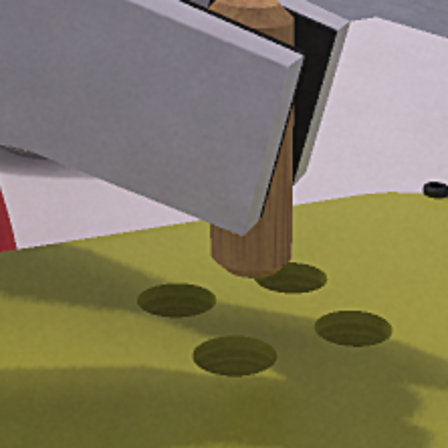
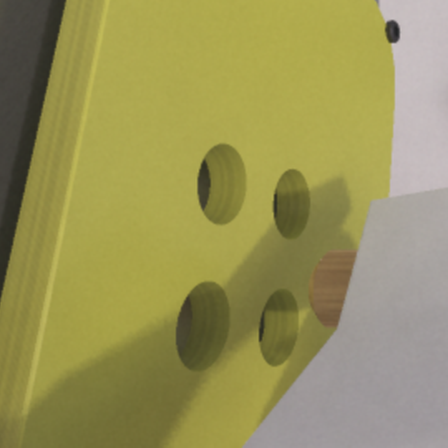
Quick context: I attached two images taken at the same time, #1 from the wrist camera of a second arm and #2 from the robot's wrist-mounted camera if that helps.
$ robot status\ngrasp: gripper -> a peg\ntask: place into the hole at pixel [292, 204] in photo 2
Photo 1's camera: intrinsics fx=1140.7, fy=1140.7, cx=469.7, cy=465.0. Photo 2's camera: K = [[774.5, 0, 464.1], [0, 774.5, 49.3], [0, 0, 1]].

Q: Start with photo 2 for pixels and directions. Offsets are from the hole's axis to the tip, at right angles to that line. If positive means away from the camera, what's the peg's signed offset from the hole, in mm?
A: -7 mm
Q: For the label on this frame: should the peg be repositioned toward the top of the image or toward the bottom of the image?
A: Top
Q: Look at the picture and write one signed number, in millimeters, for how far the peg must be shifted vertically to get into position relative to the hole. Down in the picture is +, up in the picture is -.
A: -13 mm
